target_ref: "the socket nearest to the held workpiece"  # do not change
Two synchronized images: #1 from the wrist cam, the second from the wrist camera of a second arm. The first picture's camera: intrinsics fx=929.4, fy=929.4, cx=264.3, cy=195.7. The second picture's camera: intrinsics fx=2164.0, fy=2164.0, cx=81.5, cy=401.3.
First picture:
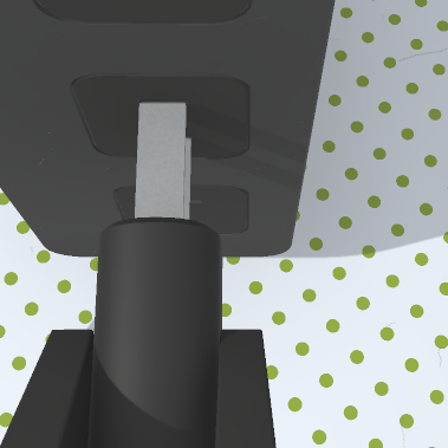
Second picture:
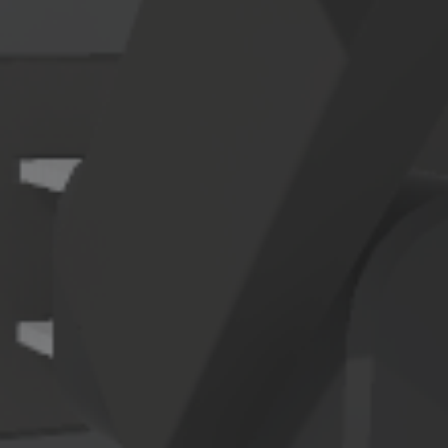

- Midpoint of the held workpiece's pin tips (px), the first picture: (166, 121)
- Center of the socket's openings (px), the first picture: (166, 120)
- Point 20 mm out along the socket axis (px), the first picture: (162, 255)
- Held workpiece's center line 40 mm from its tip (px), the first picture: (157, 405)
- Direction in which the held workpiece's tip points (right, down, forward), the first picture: [-0.01, -0.95, 0.32]
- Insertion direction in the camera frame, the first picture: [-0.01, -0.95, 0.32]
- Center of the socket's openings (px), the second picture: (53, 248)
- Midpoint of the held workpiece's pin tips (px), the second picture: (54, 249)
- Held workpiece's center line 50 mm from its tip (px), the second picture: (393, 369)
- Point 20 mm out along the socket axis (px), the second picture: (164, 287)
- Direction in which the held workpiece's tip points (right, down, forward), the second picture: [-0.40, -0.20, 0.89]
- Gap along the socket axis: 0.2 mm
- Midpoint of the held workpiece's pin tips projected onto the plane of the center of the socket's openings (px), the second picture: (54, 248)
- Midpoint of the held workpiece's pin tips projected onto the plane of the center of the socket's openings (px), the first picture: (166, 120)

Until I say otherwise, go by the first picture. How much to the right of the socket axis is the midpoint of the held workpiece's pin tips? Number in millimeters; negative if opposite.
0.1
